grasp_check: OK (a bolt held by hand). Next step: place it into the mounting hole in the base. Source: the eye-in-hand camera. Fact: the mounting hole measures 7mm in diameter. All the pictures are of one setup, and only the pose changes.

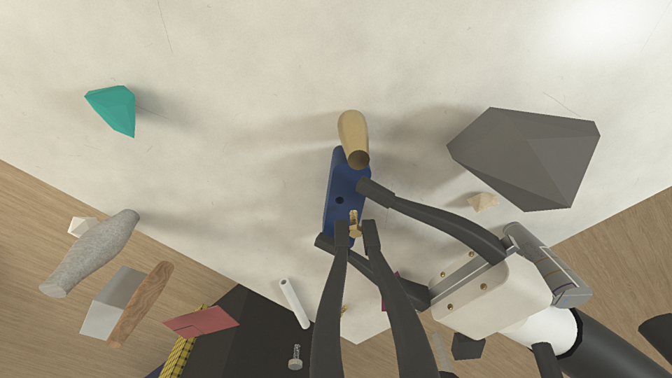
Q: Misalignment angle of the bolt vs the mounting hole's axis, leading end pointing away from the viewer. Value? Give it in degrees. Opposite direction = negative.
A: -5
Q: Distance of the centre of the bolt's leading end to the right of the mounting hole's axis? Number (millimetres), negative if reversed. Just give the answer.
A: +10
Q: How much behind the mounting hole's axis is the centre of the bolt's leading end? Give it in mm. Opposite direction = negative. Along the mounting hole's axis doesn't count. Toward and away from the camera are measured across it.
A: +5
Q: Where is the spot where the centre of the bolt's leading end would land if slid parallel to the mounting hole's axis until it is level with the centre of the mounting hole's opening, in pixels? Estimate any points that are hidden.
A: (352, 204)
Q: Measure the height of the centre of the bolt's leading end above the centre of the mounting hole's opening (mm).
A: 10

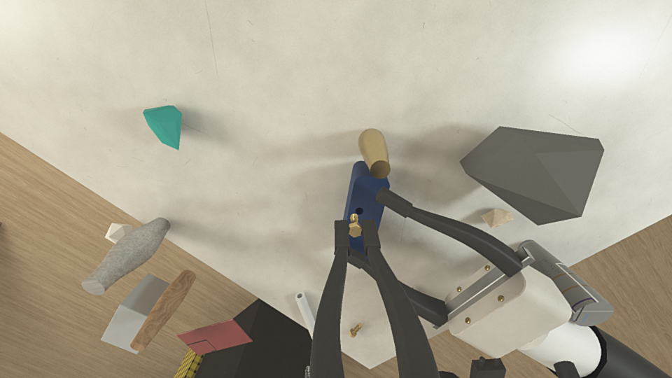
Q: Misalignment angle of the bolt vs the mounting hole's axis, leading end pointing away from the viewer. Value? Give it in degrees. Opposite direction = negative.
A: +5
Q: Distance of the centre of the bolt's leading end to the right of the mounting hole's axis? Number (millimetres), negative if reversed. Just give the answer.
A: -4
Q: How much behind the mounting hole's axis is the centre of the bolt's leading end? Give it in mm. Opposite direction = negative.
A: -6
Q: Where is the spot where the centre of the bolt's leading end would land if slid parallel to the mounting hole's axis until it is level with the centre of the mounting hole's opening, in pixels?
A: (353, 205)
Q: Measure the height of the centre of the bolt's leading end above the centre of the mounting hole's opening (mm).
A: 17

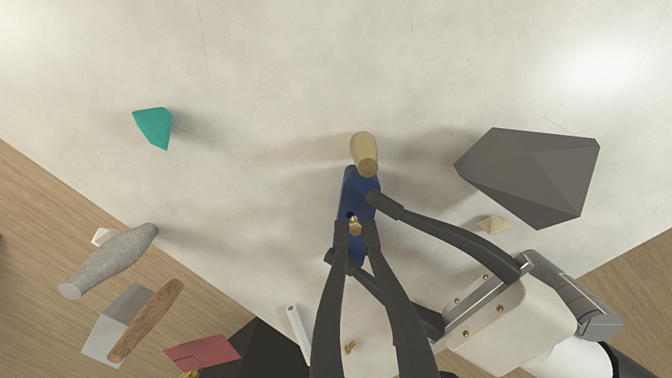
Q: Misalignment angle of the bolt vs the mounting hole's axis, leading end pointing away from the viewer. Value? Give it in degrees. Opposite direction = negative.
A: +10
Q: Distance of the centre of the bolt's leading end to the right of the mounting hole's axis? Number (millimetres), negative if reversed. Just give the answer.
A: +3
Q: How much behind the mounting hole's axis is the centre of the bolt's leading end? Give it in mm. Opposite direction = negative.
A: -1
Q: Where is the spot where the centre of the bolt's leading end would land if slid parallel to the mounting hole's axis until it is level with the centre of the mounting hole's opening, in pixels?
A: (353, 213)
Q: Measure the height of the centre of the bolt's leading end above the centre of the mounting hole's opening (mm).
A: 10

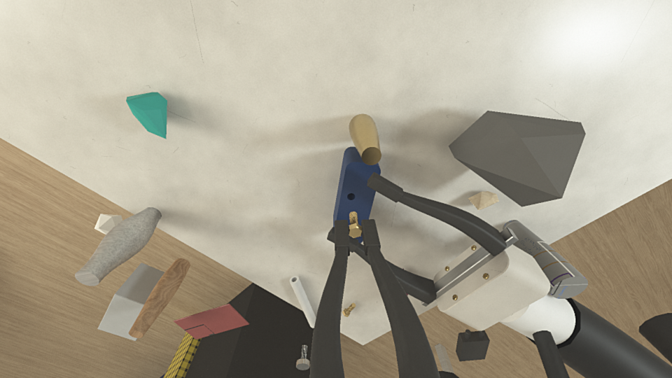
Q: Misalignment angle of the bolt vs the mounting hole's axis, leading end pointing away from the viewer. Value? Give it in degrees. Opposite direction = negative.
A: 0
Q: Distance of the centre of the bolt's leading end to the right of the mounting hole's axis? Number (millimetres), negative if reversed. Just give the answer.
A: 0
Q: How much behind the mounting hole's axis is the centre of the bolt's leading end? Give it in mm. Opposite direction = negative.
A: 0
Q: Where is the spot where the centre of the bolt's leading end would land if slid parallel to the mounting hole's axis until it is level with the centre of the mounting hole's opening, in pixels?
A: (351, 196)
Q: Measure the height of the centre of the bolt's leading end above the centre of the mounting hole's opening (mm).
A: 25

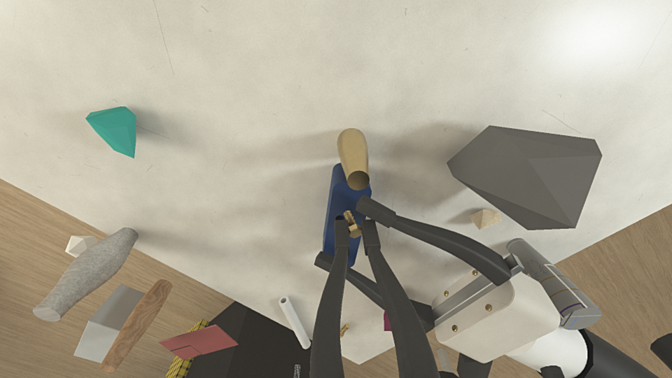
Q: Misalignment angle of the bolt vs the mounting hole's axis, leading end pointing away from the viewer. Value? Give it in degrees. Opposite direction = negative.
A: -8
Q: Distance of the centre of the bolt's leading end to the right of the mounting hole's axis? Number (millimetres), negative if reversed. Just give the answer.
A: +6
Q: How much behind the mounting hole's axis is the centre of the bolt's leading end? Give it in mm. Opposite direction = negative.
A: -6
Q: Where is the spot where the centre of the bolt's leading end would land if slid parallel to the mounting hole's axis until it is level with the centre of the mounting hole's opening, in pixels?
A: (347, 212)
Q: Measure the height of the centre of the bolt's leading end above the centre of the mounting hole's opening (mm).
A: 1

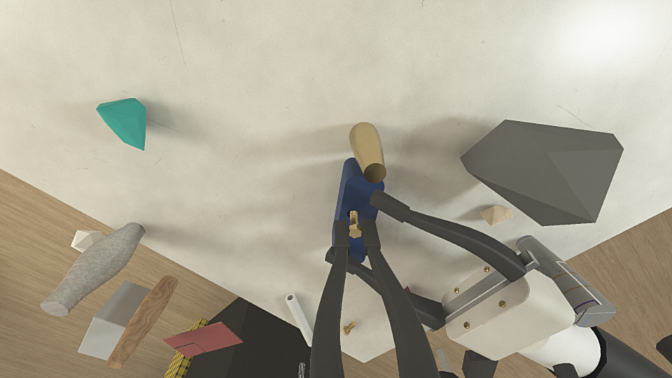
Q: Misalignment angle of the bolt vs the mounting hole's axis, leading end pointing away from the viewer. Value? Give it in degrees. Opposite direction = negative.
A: -4
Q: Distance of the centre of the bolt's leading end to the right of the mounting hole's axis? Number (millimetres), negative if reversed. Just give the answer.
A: +2
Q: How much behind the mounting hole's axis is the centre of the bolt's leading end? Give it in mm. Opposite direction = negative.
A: -1
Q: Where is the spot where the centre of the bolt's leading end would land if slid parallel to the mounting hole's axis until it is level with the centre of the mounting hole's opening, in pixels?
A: (353, 213)
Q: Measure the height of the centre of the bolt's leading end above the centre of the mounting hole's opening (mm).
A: 0

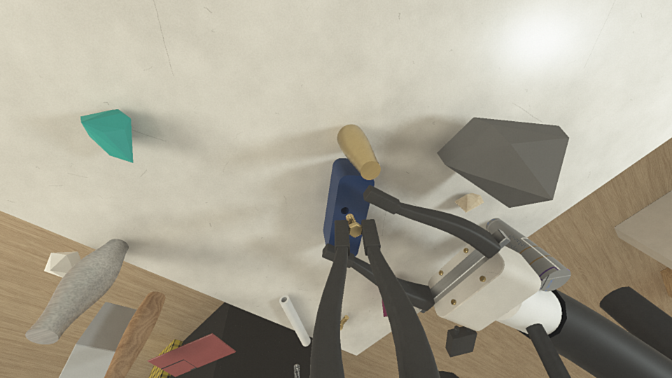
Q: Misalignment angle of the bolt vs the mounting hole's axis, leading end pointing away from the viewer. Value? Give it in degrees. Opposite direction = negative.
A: +8
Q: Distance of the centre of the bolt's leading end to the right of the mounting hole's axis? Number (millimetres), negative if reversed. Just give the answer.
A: +2
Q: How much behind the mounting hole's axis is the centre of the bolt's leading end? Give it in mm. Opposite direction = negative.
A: -2
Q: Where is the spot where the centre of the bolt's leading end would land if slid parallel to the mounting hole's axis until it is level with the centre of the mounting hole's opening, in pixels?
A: (346, 207)
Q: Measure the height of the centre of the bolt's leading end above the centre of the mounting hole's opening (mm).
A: 13

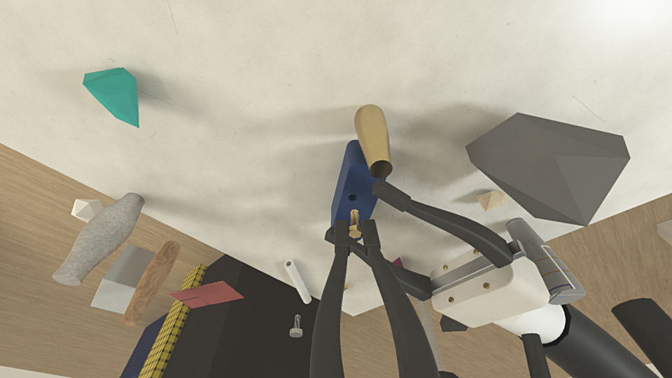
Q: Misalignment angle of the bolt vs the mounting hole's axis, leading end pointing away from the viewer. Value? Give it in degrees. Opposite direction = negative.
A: 0
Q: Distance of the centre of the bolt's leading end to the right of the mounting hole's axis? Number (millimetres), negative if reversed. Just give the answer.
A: +1
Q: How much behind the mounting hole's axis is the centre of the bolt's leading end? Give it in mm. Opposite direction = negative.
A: +5
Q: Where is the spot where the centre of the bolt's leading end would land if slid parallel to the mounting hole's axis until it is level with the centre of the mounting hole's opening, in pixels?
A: (353, 202)
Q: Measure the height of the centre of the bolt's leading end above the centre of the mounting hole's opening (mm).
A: 10
